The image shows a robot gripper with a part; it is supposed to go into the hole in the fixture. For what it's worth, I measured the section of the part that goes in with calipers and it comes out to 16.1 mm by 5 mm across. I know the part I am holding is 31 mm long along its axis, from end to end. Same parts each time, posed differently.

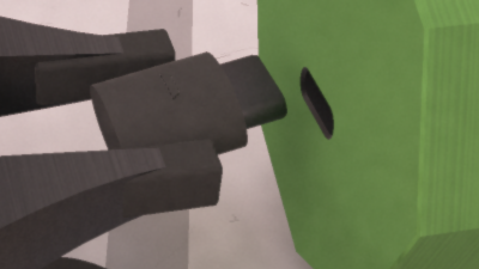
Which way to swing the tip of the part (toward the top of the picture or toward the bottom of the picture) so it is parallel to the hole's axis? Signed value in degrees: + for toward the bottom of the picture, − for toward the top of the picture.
+9.5
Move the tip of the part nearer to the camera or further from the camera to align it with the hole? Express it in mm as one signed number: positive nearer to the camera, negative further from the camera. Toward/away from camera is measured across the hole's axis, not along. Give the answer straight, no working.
+3
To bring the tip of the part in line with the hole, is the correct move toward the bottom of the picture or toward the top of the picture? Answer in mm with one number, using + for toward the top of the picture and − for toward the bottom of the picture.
-4
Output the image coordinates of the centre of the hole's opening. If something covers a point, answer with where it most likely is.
(316, 102)
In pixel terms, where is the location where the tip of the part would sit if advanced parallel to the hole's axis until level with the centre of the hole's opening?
(308, 80)

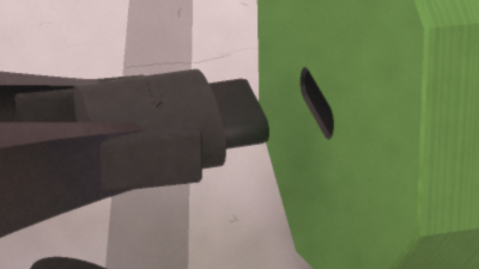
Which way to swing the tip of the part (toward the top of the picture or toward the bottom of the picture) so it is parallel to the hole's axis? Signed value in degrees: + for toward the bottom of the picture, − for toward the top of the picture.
+1.5
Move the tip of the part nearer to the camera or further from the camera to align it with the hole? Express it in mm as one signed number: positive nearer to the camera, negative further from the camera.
0
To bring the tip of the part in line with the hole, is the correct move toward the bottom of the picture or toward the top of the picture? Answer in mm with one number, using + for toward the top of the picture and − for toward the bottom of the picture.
0
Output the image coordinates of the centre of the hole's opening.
(316, 102)
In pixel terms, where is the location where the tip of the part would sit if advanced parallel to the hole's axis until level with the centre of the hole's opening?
(316, 102)

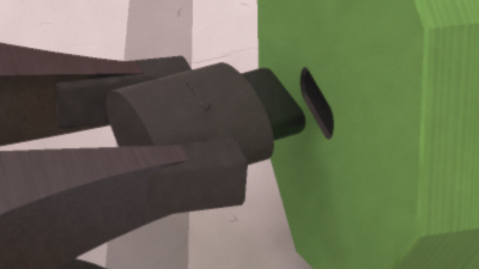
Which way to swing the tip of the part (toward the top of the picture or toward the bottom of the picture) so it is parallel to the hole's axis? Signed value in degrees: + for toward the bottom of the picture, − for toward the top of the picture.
+7.8
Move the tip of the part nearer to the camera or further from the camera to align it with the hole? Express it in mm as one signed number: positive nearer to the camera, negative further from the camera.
+6
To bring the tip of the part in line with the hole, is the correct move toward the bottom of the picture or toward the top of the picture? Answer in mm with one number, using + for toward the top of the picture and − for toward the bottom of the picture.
-1
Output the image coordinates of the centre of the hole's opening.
(316, 102)
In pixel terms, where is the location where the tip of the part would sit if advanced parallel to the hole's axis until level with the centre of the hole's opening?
(304, 96)

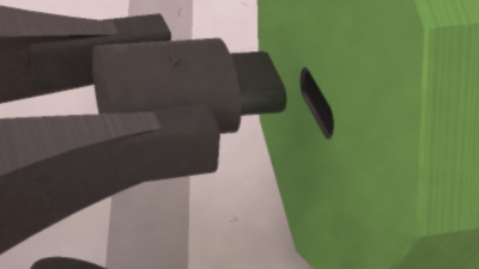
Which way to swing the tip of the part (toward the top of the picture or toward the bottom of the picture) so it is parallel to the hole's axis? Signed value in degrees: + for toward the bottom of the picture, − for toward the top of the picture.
-2.4
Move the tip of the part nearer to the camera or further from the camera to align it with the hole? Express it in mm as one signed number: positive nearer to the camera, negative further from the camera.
-2
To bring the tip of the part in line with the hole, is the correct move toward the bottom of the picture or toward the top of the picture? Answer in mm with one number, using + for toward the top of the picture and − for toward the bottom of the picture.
-5
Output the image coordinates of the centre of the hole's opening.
(316, 102)
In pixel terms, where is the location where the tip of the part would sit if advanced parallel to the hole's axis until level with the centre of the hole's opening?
(317, 76)

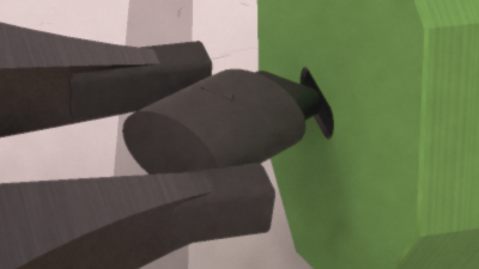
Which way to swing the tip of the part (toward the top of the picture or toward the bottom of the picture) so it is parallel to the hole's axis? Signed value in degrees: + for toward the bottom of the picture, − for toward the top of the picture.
+14.8
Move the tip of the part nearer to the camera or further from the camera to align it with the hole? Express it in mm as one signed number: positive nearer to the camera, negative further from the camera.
+3
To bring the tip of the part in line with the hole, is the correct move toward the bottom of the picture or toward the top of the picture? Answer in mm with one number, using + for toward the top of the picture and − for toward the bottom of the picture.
-3
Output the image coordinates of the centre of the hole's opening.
(316, 102)
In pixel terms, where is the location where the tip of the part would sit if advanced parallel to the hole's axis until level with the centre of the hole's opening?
(309, 89)

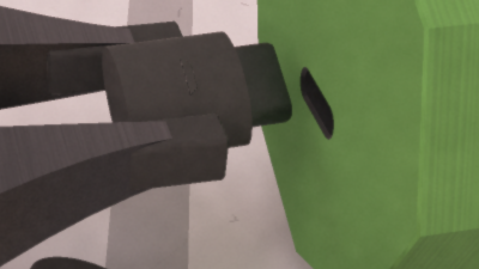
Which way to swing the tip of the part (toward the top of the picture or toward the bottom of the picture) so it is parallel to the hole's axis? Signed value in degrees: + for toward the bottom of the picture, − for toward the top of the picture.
+1.5
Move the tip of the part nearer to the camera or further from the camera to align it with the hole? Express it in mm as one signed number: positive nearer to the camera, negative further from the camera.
+6
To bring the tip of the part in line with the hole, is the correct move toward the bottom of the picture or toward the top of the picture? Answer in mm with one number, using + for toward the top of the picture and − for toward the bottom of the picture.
-5
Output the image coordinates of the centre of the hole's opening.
(316, 102)
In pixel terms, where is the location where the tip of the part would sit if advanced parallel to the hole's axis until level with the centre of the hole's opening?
(302, 78)
